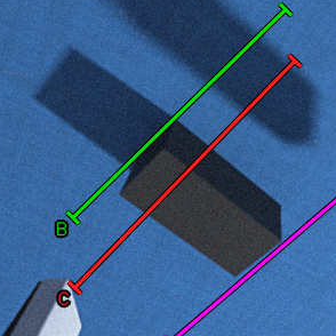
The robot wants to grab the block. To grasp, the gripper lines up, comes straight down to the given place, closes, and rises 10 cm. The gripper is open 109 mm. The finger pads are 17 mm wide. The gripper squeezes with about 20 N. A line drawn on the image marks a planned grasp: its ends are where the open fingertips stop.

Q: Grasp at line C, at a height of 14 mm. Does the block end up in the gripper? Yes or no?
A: Yes
